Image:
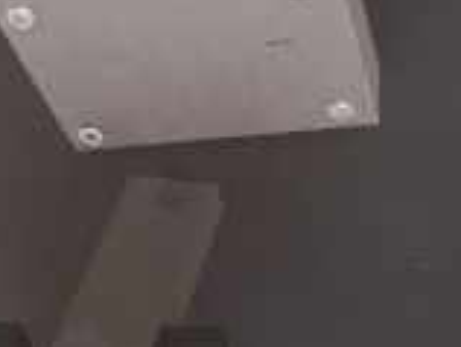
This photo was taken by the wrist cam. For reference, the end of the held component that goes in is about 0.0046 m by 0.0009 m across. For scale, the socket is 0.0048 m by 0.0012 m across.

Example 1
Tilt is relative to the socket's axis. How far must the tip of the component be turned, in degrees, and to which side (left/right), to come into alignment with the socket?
10.0 degrees, left

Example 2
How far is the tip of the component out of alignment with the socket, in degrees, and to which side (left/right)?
10.0 degrees, right

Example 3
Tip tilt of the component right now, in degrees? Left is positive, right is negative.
-10.0°

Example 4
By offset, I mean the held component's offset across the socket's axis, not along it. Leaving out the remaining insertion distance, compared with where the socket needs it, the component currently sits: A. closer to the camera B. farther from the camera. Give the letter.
B

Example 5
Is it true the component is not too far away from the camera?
No

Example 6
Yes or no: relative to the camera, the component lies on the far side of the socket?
Yes

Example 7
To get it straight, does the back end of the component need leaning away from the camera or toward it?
Toward the camera

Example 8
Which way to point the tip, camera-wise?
Away from the camera.

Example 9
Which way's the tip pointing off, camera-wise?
Toward the camera.

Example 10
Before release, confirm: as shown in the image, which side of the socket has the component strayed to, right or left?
Left
